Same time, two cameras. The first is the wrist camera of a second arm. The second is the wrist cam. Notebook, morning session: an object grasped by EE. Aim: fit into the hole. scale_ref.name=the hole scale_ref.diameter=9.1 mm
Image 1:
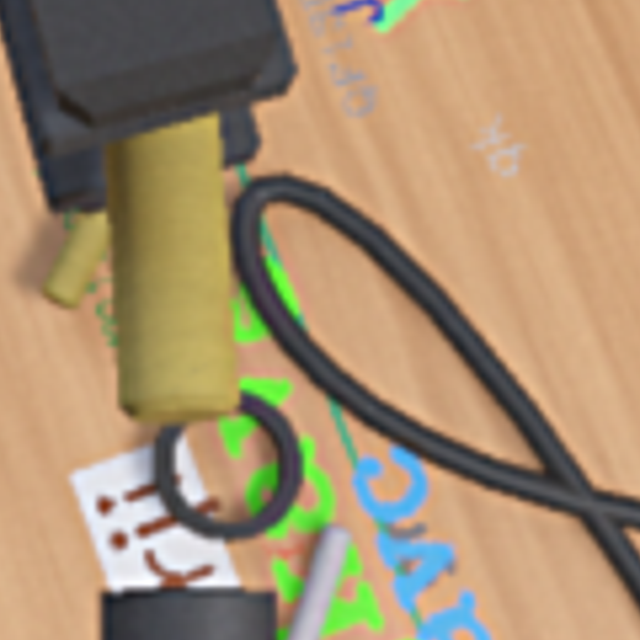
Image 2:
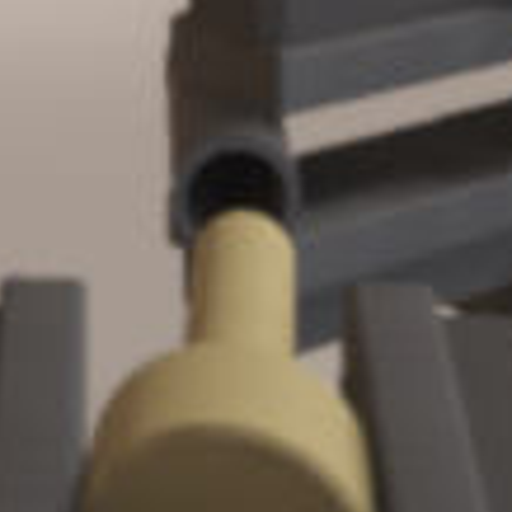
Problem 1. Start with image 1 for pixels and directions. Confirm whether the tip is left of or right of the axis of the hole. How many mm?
left, 0.3 mm
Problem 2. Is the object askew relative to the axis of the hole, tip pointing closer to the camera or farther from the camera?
closer
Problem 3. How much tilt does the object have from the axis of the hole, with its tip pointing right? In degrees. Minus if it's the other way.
3
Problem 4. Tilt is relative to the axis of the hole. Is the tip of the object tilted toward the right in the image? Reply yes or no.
yes
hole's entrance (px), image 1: (187, 589)
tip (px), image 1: (180, 416)
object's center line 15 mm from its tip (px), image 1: (165, 196)
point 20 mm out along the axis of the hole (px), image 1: (183, 279)
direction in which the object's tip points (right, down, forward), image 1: [0.05, 0.94, -0.34]
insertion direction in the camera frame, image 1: [0.00, 0.97, -0.25]
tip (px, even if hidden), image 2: (244, 254)
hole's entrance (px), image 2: (236, 198)
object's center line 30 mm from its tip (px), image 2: (228, 467)
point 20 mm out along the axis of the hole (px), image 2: (251, 299)
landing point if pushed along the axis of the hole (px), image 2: (236, 202)
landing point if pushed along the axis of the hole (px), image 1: (182, 589)
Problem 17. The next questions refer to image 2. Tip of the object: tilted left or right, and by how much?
Right by 6°
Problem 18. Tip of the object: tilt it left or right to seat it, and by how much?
Left by 6°
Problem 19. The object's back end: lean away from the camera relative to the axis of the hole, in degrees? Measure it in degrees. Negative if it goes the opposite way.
2
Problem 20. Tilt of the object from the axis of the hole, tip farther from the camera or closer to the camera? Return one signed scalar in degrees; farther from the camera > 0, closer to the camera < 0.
-2
